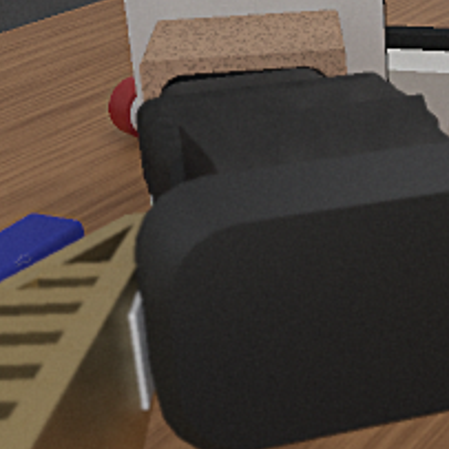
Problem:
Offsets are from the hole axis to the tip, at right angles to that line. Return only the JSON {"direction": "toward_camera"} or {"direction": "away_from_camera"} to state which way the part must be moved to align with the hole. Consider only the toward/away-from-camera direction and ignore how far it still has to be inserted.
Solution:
{"direction": "away_from_camera"}

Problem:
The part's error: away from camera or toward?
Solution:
Toward the camera.

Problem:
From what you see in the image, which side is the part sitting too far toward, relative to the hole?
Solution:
The left

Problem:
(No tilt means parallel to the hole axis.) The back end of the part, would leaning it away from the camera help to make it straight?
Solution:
Yes

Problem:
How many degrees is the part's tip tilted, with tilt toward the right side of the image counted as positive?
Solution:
-12°

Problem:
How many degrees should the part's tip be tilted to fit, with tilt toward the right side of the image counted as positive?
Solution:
12°

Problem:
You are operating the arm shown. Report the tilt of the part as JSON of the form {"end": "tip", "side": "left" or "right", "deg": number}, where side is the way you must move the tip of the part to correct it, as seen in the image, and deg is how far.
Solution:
{"end": "tip", "side": "right", "deg": 12}
